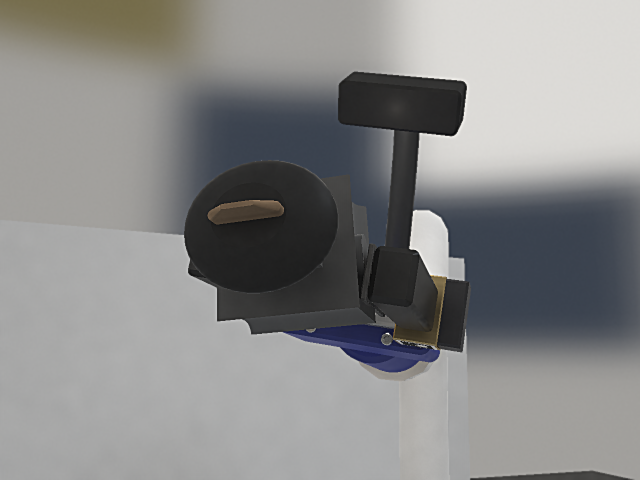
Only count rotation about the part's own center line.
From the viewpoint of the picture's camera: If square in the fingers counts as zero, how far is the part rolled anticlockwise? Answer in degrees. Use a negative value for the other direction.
14
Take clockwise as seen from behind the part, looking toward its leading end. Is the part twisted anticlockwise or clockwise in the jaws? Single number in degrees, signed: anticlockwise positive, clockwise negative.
-14
